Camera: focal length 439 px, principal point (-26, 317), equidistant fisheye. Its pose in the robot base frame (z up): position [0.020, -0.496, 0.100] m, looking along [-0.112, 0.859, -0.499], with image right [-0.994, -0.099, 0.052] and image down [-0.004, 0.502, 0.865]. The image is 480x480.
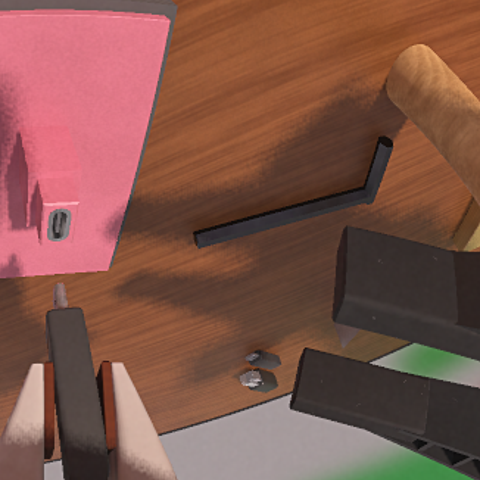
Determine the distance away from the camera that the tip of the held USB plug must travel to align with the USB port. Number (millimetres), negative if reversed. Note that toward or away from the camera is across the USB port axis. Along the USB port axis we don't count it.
-11.5

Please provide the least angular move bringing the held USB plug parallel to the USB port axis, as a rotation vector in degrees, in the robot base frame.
[0, 0, 0]

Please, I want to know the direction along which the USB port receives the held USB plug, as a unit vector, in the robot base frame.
[0.00, 0.00, -1.00]

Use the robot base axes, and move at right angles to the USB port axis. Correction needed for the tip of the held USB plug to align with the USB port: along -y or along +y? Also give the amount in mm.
-y, 11.9 mm

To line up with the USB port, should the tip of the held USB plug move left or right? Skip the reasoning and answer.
Right

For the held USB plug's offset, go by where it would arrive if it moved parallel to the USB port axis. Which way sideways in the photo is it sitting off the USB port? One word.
left
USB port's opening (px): (59, 225)
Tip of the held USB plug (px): (58, 292)
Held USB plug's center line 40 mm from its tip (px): (85, 470)
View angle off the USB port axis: 50°
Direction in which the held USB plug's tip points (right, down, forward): [-0.05, -0.86, 0.50]
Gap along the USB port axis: 9.7 mm
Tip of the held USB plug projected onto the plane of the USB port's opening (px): (51, 259)
